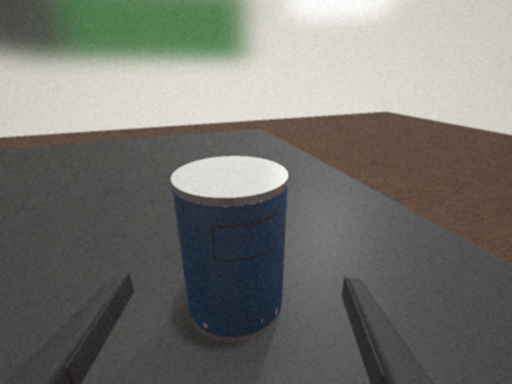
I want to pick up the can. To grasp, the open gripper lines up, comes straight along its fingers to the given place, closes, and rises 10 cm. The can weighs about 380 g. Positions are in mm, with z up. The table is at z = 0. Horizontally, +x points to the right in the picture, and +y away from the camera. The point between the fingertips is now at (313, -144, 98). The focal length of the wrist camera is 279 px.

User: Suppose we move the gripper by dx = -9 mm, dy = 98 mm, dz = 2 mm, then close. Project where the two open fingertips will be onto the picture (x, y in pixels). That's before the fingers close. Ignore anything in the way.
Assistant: (175, 180) and (290, 181)

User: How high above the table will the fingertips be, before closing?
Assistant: 100 mm

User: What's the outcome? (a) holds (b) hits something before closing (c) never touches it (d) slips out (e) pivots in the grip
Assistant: a

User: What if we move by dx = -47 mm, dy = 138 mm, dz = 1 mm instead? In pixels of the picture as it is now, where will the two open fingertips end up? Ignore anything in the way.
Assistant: (142, 164) and (238, 164)

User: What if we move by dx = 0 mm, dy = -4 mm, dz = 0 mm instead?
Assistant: (127, 290) and (346, 294)

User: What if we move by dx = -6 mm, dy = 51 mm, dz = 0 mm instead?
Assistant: (158, 216) and (304, 218)
